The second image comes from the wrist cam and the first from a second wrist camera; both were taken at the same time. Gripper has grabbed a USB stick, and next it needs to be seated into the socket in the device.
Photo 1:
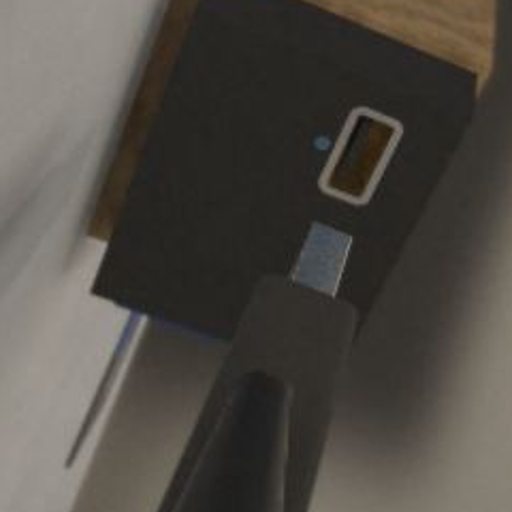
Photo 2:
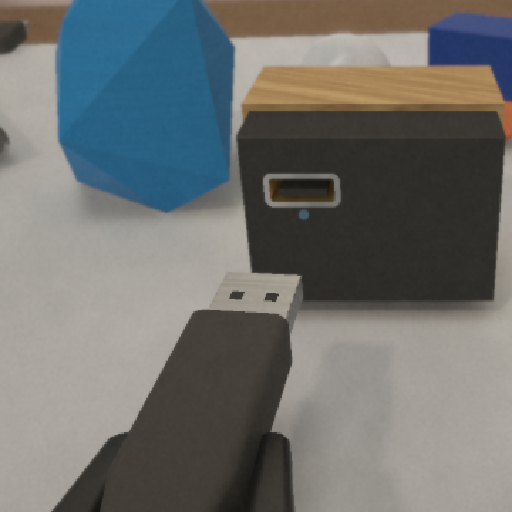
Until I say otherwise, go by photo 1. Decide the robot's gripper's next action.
Swing the USB stick's back end 5° away from the viewer, pivoting on its tip. Move the USB stick 2 mm to the right and 3 mm away from the viewer. Then slide it straight in.
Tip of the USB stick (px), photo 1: (313, 271)
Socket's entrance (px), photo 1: (360, 156)
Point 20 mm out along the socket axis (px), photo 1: (335, 249)
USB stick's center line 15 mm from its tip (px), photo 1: (282, 360)
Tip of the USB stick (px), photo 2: (265, 284)
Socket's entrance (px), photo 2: (302, 190)
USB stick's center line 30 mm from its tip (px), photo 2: (199, 442)
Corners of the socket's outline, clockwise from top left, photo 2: (268, 178), (334, 178), (335, 201), (270, 201)
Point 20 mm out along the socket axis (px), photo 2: (286, 246)
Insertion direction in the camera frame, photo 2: [0.00, -0.43, 0.90]
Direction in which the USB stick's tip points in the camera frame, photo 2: [0.09, -0.46, 0.88]
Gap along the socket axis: 28 mm
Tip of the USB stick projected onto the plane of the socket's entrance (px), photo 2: (290, 199)
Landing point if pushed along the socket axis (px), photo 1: (352, 137)
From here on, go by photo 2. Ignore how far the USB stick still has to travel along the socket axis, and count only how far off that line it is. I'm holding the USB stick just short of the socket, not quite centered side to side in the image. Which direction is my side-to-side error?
Leftward.
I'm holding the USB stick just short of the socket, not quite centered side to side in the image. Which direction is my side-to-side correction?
Rightward.
